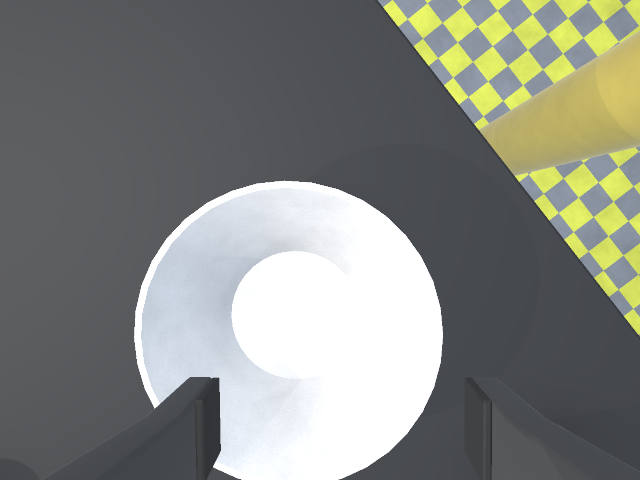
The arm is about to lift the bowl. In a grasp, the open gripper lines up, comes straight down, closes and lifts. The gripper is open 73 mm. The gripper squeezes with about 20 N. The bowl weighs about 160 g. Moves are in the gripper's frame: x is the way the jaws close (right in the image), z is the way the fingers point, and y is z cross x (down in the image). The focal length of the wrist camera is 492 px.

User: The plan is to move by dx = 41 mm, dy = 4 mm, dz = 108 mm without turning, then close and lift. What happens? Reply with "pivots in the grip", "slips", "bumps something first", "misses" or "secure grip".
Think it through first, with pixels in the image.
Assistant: Open fingertips: (348, 339) and (490, 339)
Their height above the table: 52 mm
Way in: clear.
The fingers overlap it by 6 mm from their tips.
Width at the pads: 9 mm
Once gripped, the pads press on it about 15° from head-on.
Weight: about 160 g
Center of mass: (292, 322), 75 mm horizontally from the middle of where it's gripped
That's more twist than the pads can resist.
Answer: pivots in the grip

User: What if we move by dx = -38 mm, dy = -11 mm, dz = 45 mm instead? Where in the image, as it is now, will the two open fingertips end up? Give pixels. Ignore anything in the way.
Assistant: (151, 341) and (336, 340)

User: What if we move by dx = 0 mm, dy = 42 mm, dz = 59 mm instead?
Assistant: (254, 457) and (427, 458)

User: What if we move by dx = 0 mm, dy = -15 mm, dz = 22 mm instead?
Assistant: (234, 347) and (447, 346)

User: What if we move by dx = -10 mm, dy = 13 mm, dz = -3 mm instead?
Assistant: (185, 460) and (432, 461)

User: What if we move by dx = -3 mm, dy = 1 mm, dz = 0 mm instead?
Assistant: (209, 416) and (452, 416)

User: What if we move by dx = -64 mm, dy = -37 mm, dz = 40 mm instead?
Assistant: (76, 278) and (266, 277)

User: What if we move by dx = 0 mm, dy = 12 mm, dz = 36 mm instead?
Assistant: (243, 406) and (438, 406)
